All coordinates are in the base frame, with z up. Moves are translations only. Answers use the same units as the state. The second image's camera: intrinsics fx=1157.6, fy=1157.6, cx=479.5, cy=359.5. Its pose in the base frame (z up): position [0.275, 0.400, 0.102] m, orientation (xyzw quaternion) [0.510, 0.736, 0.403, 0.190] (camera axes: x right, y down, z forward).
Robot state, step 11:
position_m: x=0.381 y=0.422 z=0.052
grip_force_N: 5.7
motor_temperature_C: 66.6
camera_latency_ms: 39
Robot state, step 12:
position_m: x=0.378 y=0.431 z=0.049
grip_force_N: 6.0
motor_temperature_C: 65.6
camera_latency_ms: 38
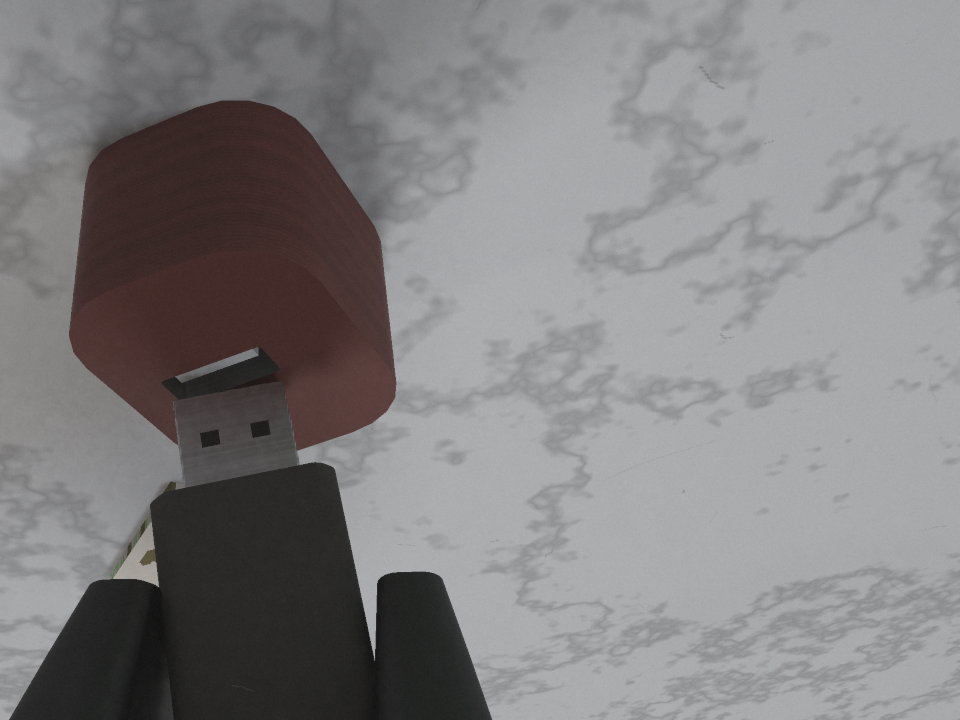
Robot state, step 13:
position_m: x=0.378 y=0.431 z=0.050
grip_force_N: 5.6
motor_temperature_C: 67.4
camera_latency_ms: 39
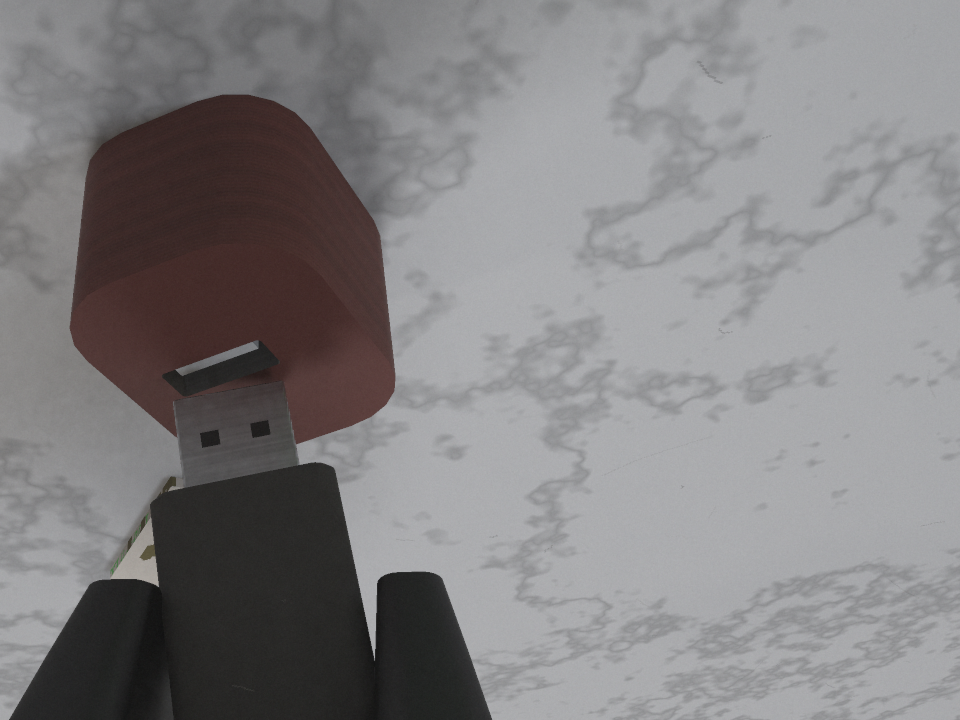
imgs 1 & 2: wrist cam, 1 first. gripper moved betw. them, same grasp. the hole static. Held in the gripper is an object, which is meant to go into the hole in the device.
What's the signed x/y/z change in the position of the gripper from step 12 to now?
x=0.000 y=0.000 z=0.001

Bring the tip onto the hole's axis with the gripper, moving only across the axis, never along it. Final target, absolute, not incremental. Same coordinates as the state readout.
x=0.377 y=0.430 z=0.050
